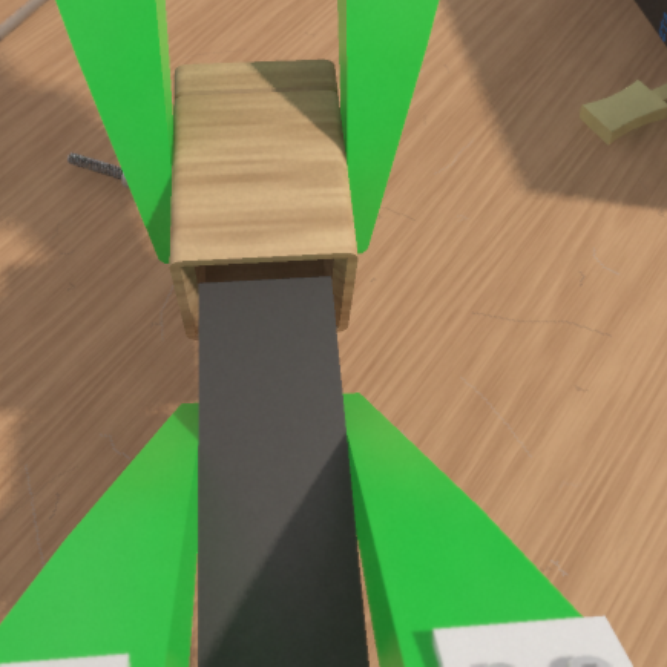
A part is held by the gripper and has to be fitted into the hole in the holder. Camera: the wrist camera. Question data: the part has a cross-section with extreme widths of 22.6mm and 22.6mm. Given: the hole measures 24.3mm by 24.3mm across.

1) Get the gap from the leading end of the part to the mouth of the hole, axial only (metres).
0.0017
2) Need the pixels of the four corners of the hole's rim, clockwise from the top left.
[193, 271], [335, 264], [329, 324], [205, 331]
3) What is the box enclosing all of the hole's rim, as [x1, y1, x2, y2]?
[193, 264, 335, 331]
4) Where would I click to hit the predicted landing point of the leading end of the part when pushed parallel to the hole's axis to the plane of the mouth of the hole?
[266, 300]
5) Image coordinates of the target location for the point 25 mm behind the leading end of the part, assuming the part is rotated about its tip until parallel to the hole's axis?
[273, 444]
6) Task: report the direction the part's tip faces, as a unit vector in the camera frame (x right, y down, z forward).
[-0.07, -0.83, 0.55]
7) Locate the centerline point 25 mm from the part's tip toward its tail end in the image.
[273, 444]
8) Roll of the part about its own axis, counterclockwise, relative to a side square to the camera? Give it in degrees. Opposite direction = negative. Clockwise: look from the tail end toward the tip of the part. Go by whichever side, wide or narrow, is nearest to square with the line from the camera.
0
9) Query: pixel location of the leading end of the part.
[266, 308]
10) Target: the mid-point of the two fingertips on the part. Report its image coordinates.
[271, 409]
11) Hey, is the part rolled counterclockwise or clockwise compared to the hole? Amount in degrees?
0°
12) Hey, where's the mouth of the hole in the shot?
[266, 300]
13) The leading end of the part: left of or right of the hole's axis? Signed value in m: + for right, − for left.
0.0000
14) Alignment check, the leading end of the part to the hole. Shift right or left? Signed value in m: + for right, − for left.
0.0000
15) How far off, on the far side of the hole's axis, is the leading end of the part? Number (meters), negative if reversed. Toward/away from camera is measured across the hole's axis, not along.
0.0000
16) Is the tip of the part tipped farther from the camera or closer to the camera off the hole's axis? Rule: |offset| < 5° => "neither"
neither
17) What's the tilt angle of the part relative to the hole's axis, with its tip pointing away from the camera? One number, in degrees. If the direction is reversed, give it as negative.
0
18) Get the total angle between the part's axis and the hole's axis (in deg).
0
